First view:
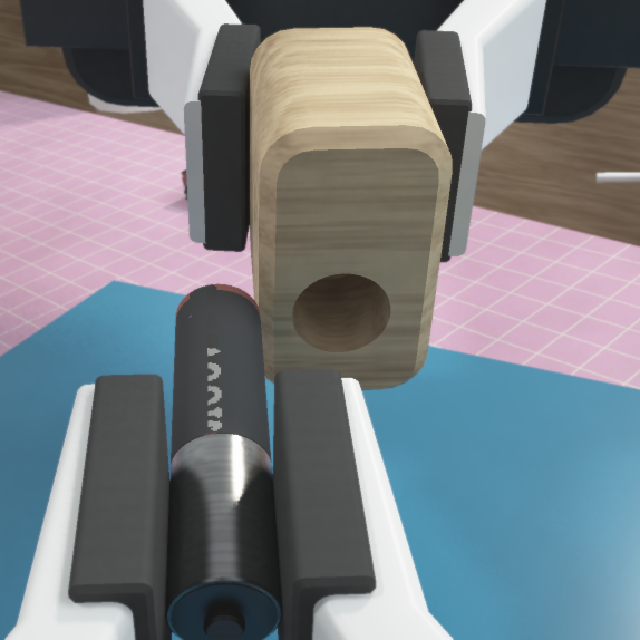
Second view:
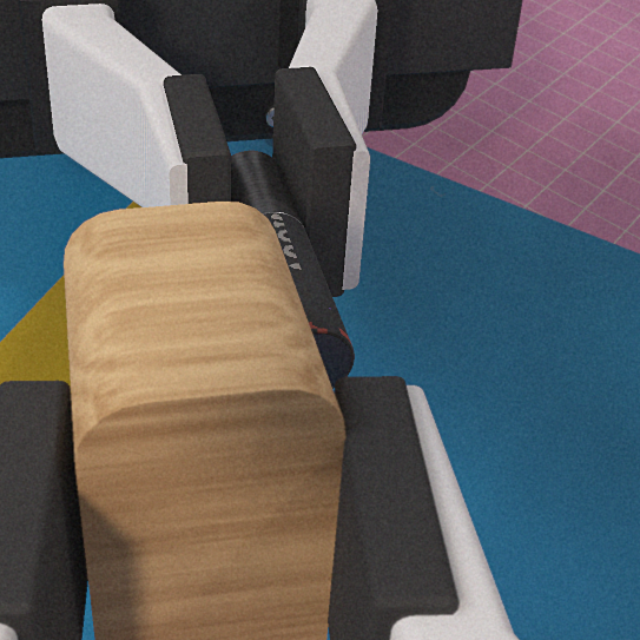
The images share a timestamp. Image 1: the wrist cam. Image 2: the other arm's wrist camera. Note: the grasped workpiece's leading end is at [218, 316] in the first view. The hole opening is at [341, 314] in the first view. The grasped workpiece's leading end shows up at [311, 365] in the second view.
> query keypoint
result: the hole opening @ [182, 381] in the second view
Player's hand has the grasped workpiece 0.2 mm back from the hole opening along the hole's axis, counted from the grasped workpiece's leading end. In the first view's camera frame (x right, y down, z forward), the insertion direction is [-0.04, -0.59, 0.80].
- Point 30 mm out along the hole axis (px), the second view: [155, 240]
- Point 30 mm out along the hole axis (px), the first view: [374, 495]

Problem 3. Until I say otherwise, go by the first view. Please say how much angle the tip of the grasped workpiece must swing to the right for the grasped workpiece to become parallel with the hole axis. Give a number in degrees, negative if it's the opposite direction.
0.0
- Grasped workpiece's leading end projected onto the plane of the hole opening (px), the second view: [312, 366]

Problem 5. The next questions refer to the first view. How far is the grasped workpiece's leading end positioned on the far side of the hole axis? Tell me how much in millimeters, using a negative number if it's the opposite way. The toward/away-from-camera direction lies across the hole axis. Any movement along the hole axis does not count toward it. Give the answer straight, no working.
-2

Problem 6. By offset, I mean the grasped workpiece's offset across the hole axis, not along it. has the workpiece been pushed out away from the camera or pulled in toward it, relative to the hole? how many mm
pulled in toward the camera, 2 mm
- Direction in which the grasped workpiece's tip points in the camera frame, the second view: [0.15, 0.57, -0.80]
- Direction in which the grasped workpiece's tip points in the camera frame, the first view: [-0.04, -0.59, 0.80]
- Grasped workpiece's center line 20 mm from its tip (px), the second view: [278, 269]
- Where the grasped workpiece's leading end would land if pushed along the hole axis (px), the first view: [217, 315]

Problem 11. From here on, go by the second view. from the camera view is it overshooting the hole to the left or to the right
to the right

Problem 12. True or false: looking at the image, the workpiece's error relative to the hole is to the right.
True
